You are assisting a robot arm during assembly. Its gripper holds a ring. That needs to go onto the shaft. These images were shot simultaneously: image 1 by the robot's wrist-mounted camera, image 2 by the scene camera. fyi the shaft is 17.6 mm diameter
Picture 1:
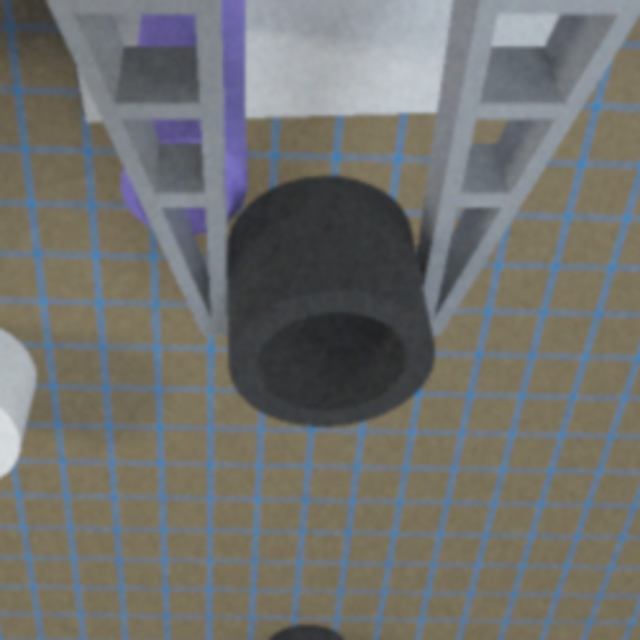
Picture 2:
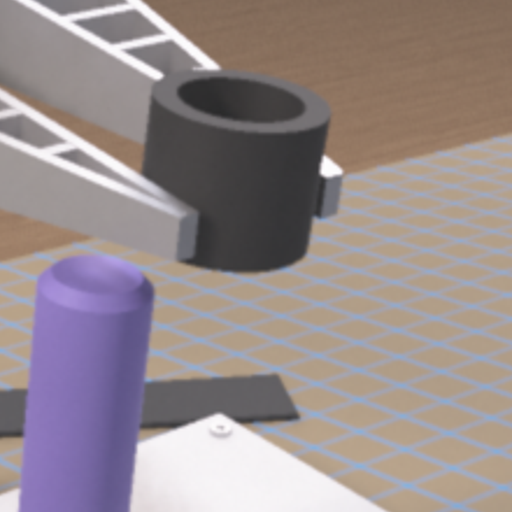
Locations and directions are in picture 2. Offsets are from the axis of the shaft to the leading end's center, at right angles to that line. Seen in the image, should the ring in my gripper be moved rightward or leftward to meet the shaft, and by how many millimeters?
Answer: Leftward, 17.7 mm

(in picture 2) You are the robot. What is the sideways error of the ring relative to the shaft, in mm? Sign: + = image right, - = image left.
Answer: +17.7 mm

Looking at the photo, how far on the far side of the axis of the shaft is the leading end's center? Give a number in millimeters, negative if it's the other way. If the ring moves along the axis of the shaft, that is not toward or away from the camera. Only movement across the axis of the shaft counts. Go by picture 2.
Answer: 9.1

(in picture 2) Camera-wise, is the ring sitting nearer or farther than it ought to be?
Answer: farther
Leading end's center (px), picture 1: (319, 248)
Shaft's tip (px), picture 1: (183, 197)
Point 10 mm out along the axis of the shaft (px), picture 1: (181, 246)
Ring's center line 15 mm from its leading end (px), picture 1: (327, 325)
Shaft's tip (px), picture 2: (97, 274)
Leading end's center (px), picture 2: (221, 237)
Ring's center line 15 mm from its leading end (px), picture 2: (234, 143)
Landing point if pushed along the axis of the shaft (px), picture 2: (217, 262)
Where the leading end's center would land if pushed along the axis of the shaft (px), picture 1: (317, 228)

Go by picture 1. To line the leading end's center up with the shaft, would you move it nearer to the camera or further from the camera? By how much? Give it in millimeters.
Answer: 6.0 mm nearer
